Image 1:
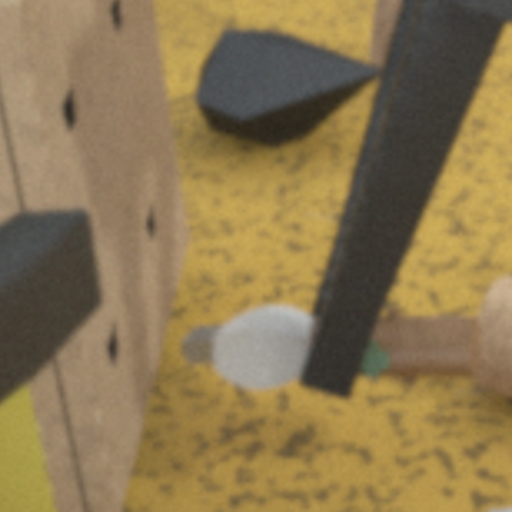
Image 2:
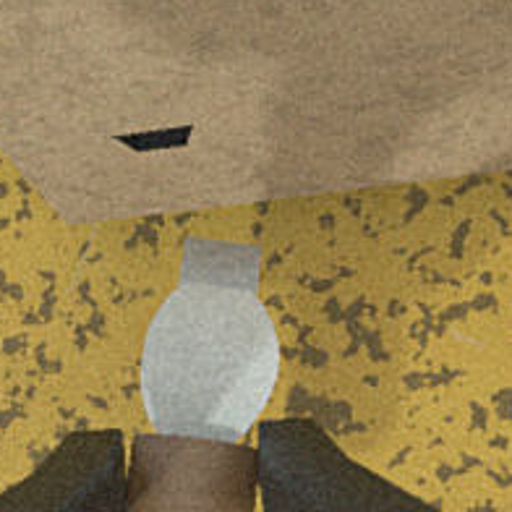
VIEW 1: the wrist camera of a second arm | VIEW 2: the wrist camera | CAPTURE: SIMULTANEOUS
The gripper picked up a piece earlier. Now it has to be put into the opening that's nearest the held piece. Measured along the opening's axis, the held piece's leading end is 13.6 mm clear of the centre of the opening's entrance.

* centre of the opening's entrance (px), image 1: [113, 347]
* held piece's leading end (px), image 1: [189, 346]
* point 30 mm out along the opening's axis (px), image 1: [265, 338]
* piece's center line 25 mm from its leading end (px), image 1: [310, 346]
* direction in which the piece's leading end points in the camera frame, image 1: [-0.98, 0.01, 0.19]
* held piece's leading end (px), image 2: [221, 247]
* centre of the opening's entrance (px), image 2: [157, 140]
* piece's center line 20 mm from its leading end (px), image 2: [203, 396]
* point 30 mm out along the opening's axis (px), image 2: [165, 367]
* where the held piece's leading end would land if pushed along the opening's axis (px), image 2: [217, 148]
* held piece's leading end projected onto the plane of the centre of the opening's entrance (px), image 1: [123, 350]

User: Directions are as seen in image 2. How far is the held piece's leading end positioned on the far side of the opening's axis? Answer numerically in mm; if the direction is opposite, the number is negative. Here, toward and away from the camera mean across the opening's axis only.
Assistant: 4.0

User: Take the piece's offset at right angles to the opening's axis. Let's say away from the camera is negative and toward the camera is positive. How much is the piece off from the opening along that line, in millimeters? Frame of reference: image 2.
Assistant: -4.0 mm

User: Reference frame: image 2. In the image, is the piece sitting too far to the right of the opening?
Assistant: Yes

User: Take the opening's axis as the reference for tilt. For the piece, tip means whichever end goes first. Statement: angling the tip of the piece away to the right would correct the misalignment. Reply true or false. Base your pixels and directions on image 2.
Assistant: false

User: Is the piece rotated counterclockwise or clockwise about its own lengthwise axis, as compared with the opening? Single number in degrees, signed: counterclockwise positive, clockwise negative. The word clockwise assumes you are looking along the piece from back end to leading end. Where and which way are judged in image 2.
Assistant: -14

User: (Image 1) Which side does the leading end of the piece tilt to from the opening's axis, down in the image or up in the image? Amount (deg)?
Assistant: 3° up
